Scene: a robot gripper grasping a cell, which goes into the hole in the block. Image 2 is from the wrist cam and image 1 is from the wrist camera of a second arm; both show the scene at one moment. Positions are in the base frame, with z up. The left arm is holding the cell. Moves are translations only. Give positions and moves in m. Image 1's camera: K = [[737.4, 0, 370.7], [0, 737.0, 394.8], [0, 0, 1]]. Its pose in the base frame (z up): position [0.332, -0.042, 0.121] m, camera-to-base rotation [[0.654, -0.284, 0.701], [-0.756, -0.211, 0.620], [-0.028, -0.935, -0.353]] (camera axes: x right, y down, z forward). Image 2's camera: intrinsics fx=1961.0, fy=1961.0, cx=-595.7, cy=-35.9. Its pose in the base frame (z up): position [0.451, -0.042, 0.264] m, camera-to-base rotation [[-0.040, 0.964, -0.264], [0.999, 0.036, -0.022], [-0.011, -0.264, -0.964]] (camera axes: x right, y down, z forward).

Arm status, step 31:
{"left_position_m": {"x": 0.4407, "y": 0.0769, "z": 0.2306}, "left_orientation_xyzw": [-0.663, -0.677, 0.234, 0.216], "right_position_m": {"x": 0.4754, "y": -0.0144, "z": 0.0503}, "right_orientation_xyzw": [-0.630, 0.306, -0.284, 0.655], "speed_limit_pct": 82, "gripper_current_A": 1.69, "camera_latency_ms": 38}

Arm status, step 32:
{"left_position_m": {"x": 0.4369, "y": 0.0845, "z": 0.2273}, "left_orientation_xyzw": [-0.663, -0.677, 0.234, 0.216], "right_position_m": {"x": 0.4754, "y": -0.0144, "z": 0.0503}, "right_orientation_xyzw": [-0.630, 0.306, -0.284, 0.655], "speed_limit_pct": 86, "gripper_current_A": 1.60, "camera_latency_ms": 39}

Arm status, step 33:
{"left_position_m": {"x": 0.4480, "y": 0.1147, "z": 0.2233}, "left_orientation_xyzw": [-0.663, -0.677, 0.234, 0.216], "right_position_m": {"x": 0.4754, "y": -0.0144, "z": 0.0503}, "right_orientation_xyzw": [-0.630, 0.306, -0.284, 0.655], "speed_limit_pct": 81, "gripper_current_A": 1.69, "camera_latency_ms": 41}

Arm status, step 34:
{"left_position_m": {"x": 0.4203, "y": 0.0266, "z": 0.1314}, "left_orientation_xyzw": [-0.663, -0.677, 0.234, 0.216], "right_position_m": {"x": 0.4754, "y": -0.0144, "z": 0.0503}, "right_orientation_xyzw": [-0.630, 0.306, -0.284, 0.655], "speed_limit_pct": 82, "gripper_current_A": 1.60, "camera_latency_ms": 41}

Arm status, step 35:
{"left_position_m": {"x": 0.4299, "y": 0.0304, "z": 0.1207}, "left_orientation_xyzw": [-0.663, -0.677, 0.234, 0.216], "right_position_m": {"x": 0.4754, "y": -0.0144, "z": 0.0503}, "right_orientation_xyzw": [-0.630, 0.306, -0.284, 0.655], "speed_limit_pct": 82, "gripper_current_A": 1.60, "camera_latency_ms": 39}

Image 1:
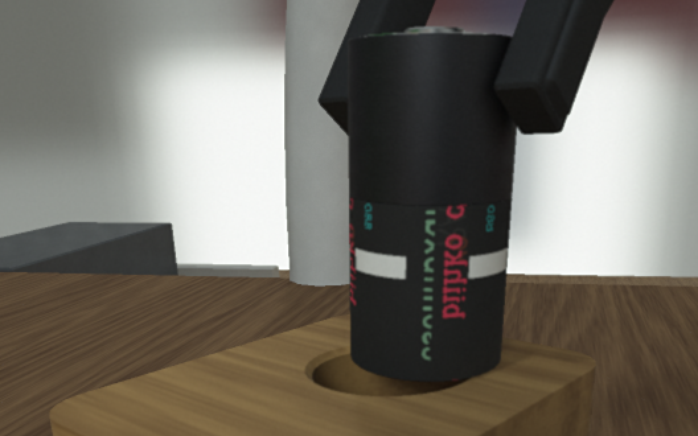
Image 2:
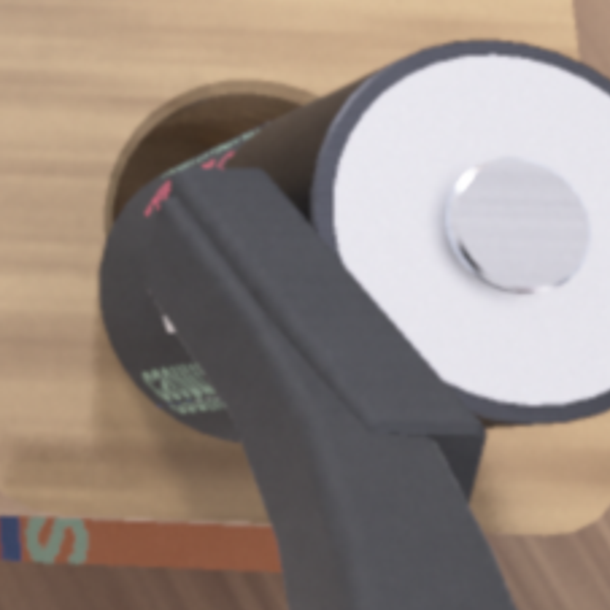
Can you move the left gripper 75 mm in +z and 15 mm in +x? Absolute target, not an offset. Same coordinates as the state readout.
{"x": 0.4449, "y": 0.0304, "z": 0.1957}
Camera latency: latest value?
39 ms
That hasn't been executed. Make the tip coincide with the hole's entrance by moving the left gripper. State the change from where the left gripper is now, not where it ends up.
{"x": -0.0061, "y": 0.0027, "z": -0.0006}
